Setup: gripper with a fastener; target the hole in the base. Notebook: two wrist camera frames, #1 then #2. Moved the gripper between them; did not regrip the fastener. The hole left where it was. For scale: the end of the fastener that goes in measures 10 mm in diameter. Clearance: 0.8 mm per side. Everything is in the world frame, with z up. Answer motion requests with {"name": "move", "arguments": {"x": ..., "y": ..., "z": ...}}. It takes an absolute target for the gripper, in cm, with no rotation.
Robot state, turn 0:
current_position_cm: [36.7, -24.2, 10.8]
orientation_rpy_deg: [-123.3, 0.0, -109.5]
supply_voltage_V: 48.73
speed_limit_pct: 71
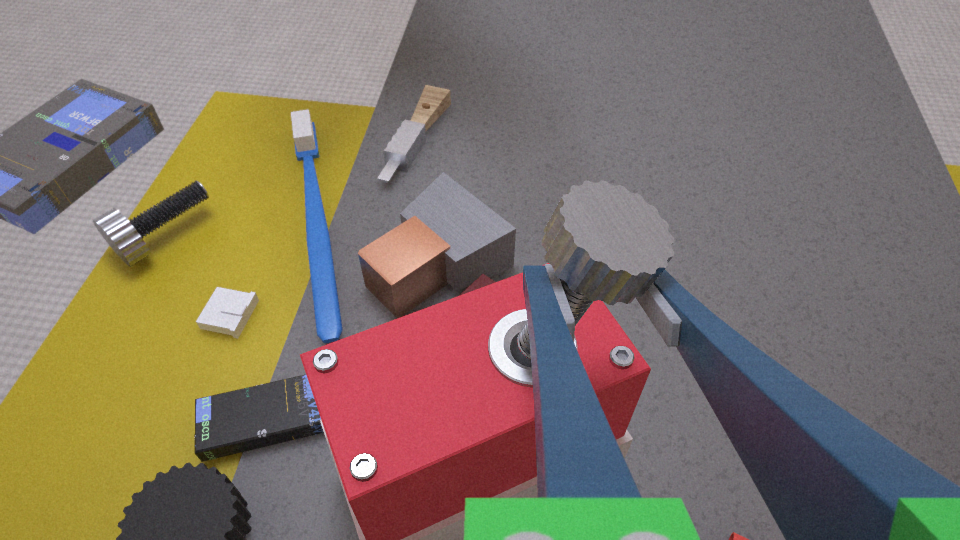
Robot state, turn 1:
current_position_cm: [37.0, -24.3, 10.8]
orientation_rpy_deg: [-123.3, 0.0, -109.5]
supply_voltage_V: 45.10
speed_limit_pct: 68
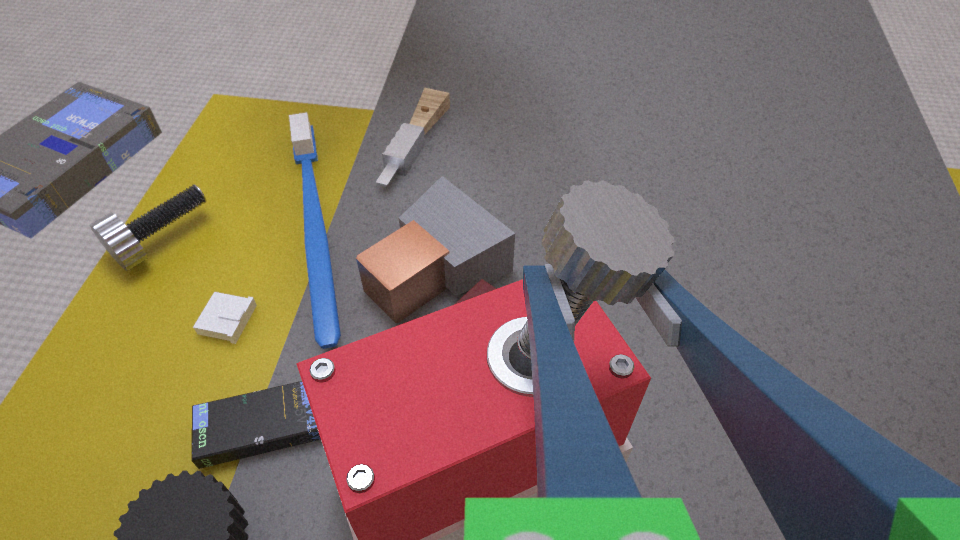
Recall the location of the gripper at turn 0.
[36.7, -24.2, 10.8]

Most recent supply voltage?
45.10 V

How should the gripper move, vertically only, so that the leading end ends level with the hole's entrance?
{"name": "move", "arguments": {"x": 37.0, "y": -24.3, "z": 10.2}}
